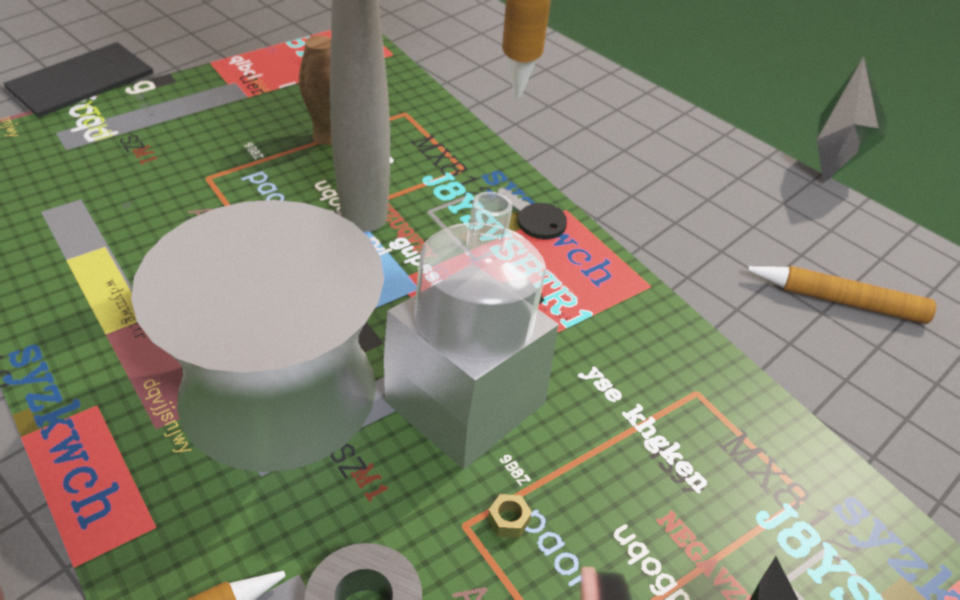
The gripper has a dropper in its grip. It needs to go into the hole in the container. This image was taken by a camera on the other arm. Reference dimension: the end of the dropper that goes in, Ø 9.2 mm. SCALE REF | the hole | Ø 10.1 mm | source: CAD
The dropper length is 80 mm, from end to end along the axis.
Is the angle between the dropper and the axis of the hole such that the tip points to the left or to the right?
right

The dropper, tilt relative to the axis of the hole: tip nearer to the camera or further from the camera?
further

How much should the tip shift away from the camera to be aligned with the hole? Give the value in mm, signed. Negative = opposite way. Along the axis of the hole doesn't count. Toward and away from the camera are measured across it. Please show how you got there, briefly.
Tip at [517, 95], hole at [492, 202]
Gap along the axis ≈ 42.2 mm
Pushed straight in, it lands at [497, 215]
Its miss has a component of 11.9 px nearer to the camera
Scale that way ≈ 1.83 px/mm
Offset = 11.9 / 1.83 = 6.5 mm
=> 6.5
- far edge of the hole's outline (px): [494, 193]
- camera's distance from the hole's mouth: 29.3 cm
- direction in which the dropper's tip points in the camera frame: [-0.05, 0.55, 0.84]
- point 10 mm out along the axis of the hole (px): [497, 176]
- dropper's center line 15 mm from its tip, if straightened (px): [526, 46]
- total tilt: 17°
